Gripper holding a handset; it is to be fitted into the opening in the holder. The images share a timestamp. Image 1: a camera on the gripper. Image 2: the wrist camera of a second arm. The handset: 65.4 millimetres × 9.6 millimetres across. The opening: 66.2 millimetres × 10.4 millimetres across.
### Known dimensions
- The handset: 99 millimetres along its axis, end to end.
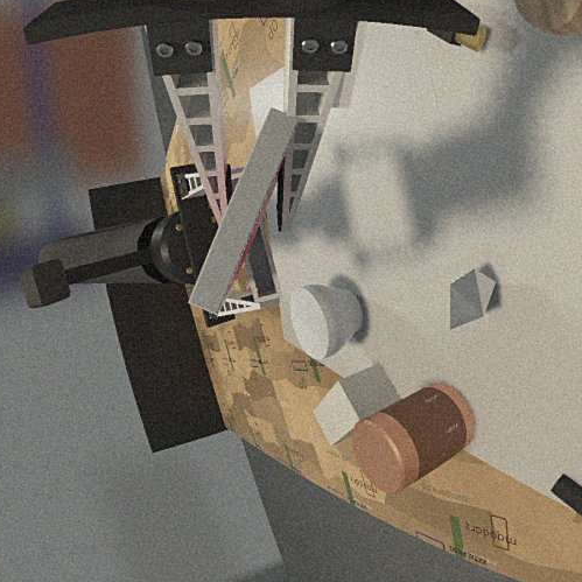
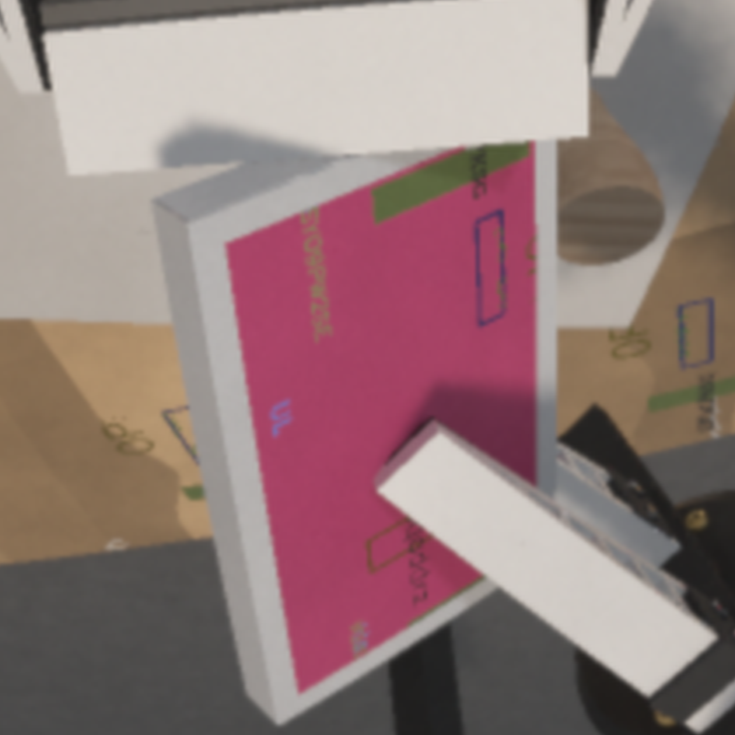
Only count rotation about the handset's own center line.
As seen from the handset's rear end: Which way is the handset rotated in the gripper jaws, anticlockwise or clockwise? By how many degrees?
24° clockwise
